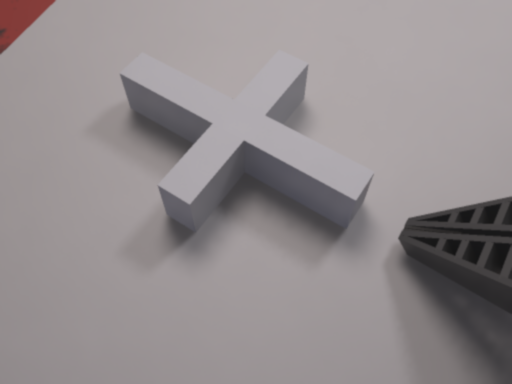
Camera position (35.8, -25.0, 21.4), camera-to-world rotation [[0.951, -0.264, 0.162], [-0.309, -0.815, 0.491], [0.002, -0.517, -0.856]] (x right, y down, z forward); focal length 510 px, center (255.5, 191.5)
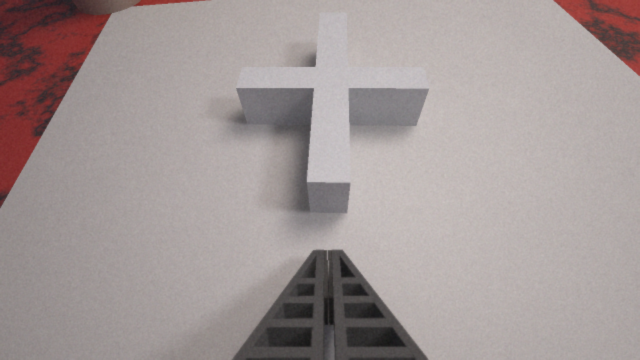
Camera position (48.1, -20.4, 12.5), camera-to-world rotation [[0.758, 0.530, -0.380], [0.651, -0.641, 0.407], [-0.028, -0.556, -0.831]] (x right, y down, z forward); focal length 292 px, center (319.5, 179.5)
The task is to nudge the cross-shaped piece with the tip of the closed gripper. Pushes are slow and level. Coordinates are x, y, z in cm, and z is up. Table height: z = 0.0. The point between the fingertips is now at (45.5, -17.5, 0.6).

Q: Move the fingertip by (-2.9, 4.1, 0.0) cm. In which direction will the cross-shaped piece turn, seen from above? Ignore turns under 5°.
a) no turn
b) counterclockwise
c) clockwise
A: a

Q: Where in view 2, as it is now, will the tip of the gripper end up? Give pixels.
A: (336, 164)
